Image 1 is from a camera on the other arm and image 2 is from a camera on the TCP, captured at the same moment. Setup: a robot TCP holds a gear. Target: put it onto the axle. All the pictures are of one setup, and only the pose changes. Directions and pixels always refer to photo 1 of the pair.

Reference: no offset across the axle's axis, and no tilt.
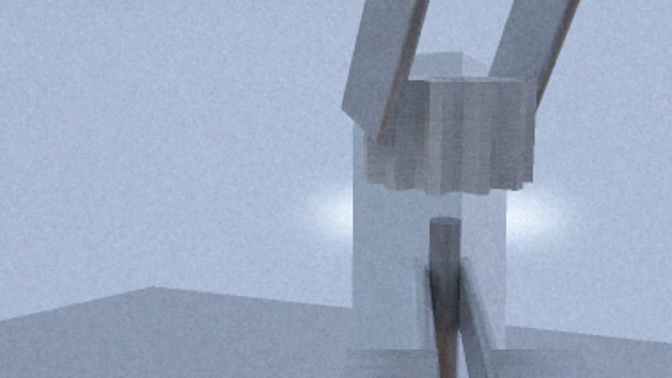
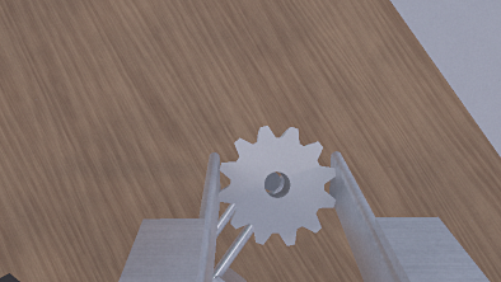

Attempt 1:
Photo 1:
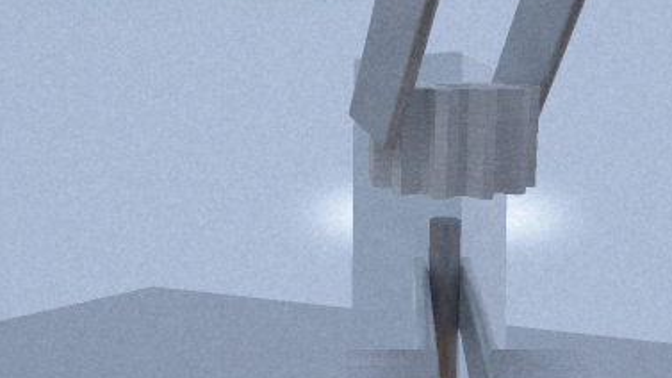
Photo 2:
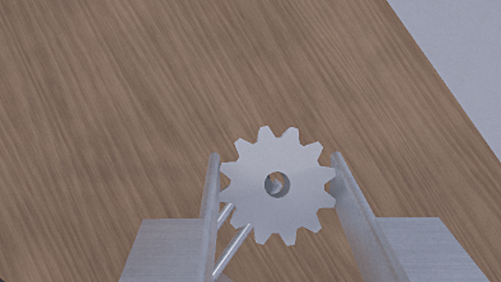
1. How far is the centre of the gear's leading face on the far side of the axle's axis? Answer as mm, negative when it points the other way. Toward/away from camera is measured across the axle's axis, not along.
+3.2
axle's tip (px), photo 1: (445, 220)

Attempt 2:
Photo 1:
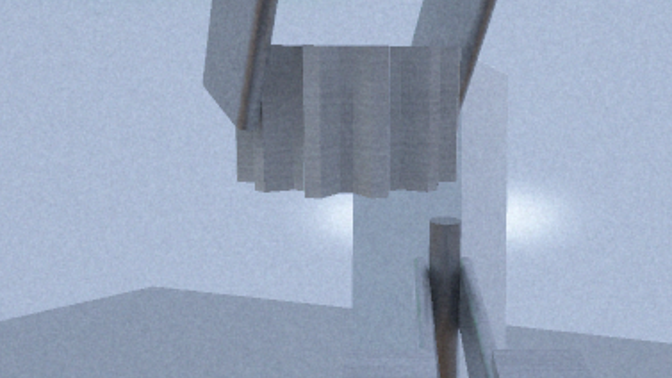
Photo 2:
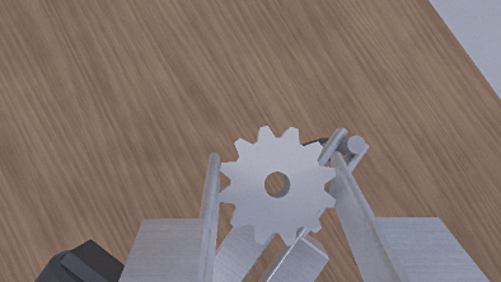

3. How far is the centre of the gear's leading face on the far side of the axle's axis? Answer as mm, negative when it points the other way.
-29.6
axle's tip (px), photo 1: (445, 220)

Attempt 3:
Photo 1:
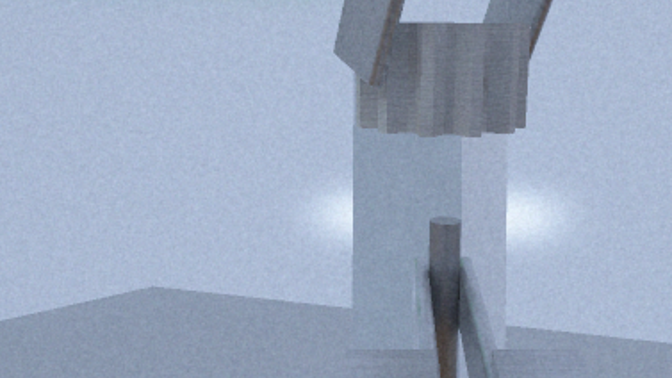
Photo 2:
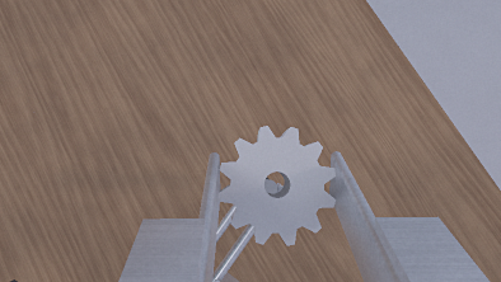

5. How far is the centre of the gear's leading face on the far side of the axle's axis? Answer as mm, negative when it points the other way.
+1.9
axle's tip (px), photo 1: (445, 220)

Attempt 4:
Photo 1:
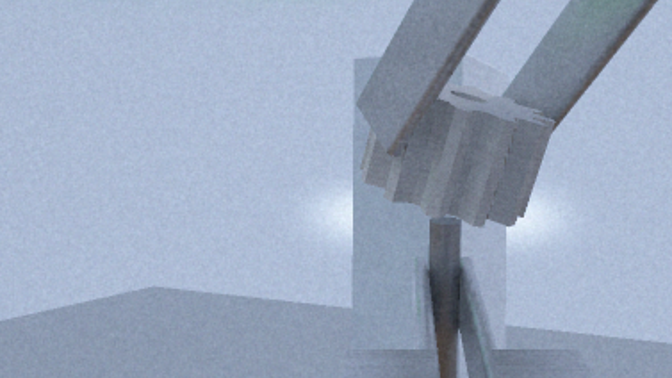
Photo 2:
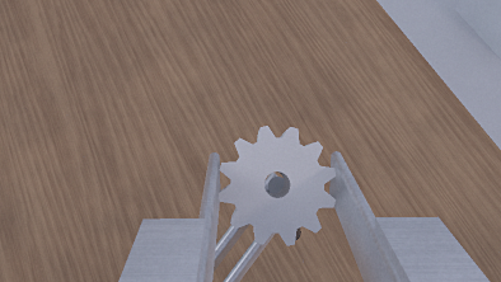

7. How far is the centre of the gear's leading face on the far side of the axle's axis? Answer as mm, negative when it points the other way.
-0.7
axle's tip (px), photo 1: (445, 220)

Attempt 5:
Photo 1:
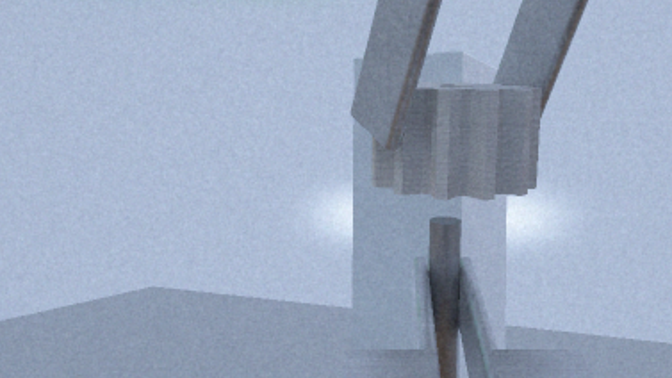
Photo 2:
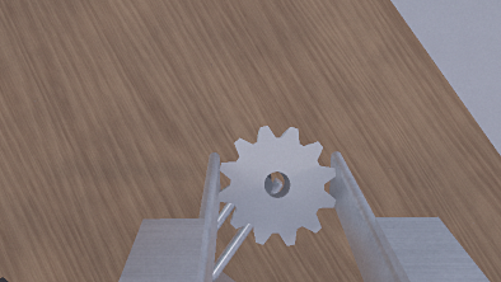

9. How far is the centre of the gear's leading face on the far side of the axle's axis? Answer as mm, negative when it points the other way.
+3.1
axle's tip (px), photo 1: (445, 220)
